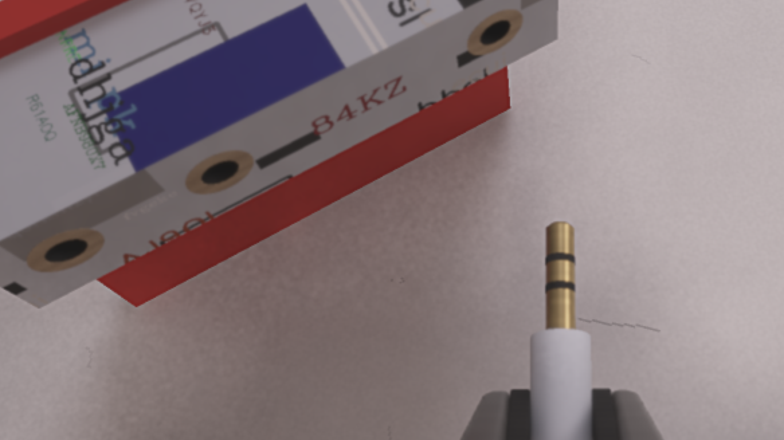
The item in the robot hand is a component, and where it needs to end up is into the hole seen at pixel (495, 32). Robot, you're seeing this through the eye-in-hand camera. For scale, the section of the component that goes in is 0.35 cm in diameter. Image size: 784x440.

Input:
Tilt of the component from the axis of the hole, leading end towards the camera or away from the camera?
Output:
away

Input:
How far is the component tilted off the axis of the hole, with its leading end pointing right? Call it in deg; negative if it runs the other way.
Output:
30

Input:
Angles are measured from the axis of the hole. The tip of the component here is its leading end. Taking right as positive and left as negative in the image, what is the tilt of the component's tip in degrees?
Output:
30°

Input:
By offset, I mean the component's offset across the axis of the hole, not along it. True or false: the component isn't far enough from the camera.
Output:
False

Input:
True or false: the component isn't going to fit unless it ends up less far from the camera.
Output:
True

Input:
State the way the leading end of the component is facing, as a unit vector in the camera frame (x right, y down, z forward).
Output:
[-0.01, -0.92, 0.39]

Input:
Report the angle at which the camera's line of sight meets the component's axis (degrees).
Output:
67 deg

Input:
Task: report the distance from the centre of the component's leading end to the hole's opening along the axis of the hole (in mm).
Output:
19 mm

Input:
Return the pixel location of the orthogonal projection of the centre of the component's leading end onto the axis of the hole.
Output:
(585, 163)

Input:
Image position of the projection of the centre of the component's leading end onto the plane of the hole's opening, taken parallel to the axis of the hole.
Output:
(479, 104)
